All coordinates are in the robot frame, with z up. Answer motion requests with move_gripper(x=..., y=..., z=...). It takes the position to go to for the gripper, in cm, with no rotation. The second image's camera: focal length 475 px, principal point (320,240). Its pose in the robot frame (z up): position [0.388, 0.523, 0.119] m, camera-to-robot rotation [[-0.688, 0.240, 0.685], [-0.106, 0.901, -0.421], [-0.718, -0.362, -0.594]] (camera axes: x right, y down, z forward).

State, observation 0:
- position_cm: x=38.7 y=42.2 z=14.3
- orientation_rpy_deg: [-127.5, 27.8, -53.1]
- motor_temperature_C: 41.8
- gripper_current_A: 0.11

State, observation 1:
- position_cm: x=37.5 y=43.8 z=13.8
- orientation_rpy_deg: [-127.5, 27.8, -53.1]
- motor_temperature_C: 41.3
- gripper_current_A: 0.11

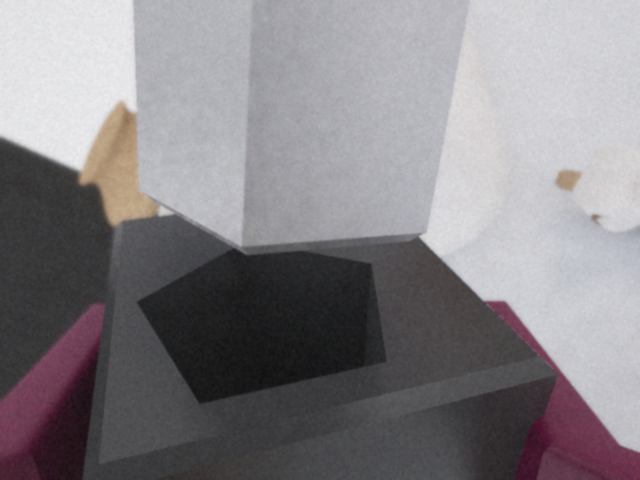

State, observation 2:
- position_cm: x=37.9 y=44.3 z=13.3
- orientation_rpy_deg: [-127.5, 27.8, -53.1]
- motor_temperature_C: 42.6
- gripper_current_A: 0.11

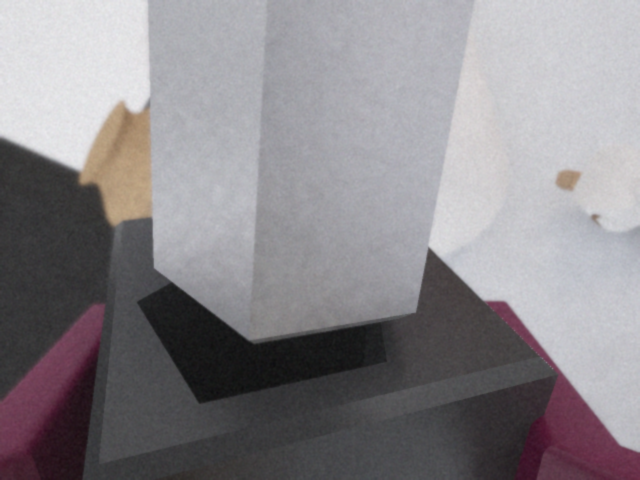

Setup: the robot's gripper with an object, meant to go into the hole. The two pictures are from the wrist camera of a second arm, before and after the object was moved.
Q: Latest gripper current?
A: 0.11 A

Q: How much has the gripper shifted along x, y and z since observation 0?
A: x=-0.8 y=2.1 z=-1.0

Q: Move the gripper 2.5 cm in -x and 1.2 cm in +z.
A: move_gripper(x=35.4, y=44.3, z=14.5)
